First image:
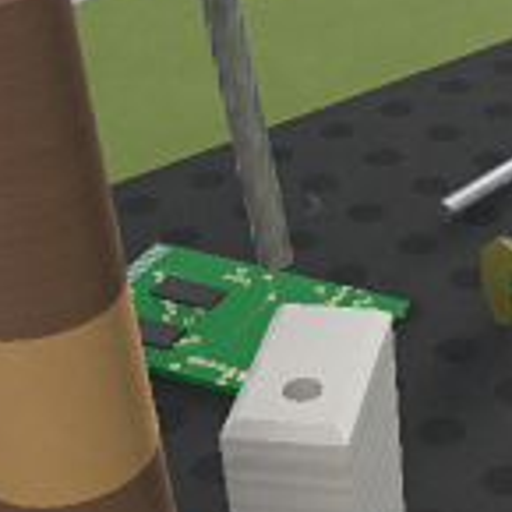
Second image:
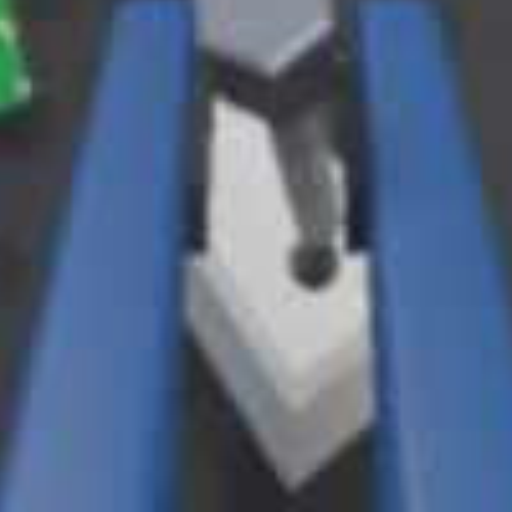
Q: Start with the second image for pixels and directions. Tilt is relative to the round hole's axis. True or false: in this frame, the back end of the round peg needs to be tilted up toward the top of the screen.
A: True

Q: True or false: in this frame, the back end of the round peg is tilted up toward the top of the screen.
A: False

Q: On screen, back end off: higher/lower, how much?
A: Lower, 3°

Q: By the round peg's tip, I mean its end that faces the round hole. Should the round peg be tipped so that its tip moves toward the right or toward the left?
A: Its tip should move toward the left.

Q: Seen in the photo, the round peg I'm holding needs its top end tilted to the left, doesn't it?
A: No

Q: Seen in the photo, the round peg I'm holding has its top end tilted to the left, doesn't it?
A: Yes

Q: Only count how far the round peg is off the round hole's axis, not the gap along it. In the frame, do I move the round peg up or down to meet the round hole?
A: up

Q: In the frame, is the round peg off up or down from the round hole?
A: down

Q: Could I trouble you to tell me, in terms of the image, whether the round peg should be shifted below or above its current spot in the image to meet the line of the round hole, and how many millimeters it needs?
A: Above, 2 mm
